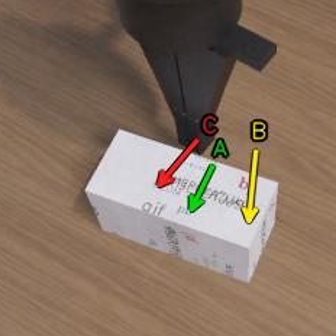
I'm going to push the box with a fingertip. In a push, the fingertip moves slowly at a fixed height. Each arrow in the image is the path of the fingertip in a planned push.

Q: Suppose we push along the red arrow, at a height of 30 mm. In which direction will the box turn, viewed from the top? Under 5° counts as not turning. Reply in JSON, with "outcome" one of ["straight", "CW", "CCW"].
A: {"outcome": "CCW"}
